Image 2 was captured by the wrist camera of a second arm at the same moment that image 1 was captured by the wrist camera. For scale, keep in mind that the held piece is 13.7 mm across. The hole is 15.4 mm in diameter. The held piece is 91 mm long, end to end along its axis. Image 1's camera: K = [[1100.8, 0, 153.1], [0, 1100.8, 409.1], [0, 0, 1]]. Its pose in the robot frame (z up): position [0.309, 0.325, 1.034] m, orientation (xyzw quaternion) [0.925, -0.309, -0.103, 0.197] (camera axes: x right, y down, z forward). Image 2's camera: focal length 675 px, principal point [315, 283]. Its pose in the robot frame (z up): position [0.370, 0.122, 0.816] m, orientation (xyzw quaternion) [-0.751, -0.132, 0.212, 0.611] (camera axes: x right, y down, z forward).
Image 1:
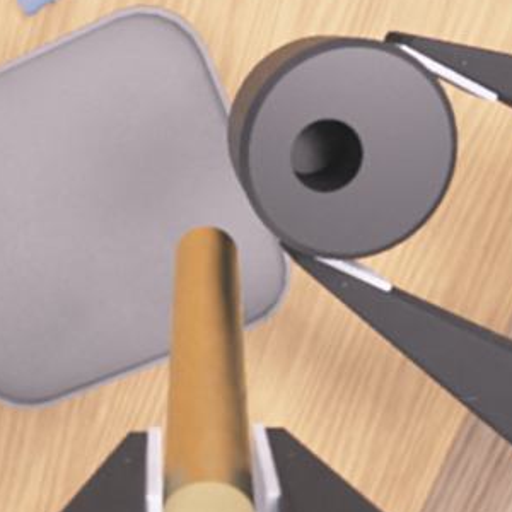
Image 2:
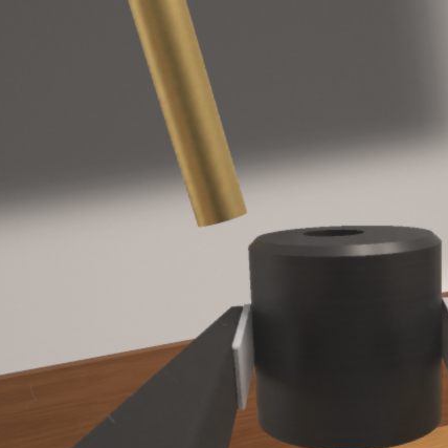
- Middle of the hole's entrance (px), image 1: [326, 155]
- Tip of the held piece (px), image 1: [206, 255]
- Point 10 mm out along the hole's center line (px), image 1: [333, 161]
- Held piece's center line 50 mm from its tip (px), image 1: [207, 375]
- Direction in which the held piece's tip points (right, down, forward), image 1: [0.04, -0.54, 0.84]
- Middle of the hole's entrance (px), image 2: [333, 232]
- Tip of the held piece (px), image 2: [222, 219]
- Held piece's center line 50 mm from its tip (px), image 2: [165, 27]
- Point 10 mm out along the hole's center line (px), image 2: [332, 192]
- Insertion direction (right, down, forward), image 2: [0.04, 0.98, 0.18]
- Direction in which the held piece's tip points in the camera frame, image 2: [0.26, 0.94, 0.24]
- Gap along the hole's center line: 3.2 mm
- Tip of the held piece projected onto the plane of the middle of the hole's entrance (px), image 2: [223, 231]
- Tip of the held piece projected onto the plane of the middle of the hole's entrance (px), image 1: [205, 252]

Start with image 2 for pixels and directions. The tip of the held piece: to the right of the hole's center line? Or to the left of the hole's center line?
Left

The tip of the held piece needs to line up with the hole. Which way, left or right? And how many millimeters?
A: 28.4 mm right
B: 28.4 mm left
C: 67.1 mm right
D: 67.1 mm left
A

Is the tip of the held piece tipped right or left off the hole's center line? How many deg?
Right, 13°

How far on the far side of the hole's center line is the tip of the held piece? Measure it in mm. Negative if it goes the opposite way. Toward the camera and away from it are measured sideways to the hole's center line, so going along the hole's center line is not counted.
16.0

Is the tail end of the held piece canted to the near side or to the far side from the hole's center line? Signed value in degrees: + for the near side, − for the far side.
3

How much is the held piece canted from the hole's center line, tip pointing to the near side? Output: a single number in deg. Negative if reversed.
-3
